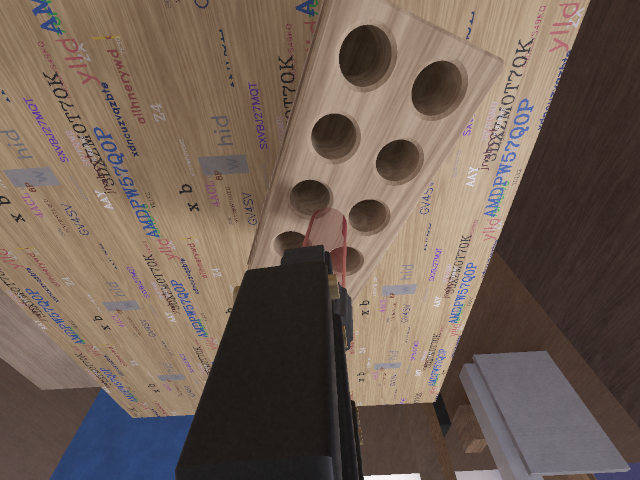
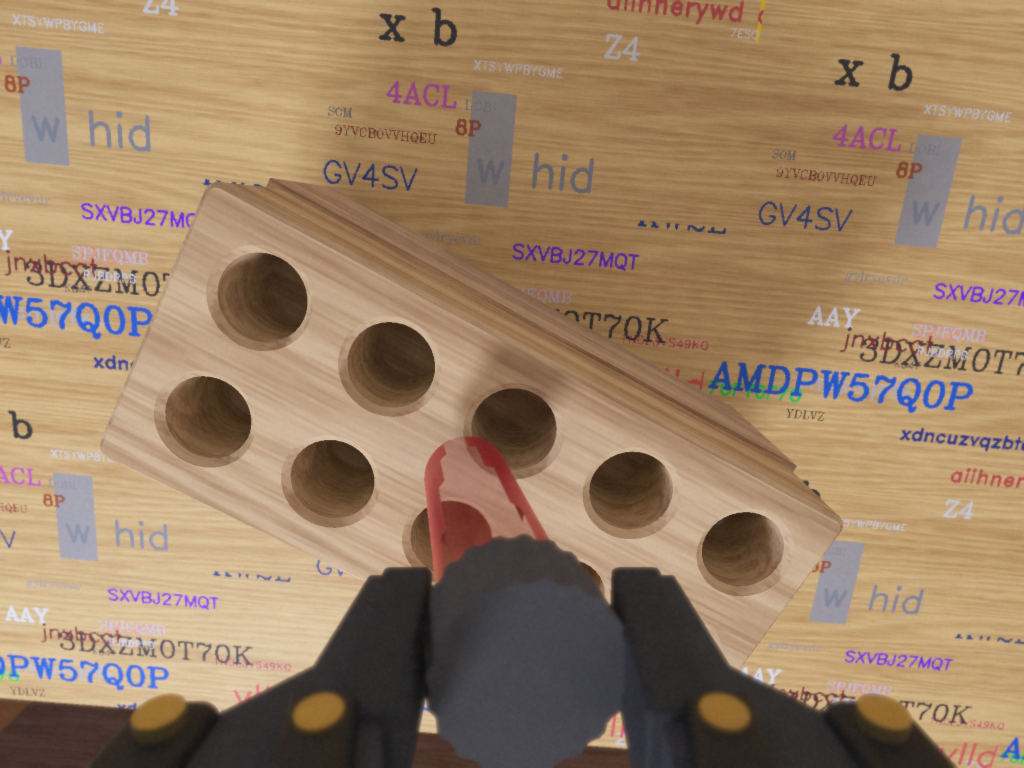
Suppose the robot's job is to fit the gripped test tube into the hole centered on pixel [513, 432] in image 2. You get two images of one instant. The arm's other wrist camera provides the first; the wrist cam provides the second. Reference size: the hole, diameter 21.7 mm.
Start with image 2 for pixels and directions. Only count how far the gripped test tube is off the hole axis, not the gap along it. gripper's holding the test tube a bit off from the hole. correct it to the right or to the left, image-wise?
to the right

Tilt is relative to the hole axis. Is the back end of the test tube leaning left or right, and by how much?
Right, 10°

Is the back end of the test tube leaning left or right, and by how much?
Right, 10°

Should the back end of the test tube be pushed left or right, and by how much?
Left, 10°

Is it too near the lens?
No

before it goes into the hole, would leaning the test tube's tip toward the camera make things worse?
no

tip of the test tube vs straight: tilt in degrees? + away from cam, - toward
+7°

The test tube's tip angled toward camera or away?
away
